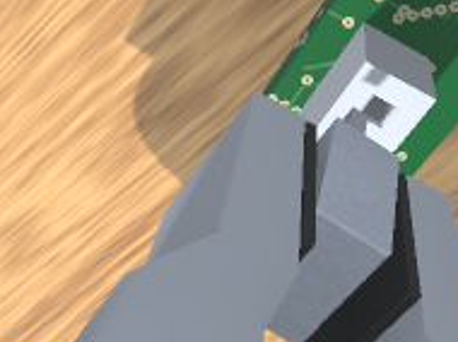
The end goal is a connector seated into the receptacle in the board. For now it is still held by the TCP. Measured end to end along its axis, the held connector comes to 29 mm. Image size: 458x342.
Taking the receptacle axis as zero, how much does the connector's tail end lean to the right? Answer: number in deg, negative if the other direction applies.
-6
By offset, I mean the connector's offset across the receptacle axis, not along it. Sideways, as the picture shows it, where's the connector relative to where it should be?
Too far left
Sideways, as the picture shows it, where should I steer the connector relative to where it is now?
Further right
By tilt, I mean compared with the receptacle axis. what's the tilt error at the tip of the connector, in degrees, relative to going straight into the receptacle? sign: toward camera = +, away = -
-4°
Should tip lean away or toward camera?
toward
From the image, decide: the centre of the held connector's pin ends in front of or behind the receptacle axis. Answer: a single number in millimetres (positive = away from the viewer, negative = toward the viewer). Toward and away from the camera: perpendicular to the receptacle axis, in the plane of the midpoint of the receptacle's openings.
-4.9
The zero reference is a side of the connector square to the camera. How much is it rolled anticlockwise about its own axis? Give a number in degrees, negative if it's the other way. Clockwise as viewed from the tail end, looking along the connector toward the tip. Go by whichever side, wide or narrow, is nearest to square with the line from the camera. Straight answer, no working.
-24
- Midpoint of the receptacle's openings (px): (362,130)
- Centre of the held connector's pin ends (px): (338,138)
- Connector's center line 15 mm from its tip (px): (323,204)
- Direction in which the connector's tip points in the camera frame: [0.12, -0.51, 0.85]
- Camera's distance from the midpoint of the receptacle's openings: 12.0 cm
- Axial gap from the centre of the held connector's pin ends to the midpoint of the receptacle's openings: 8.6 mm
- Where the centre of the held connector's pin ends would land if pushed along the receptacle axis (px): (338,102)
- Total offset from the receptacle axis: 6.0 mm
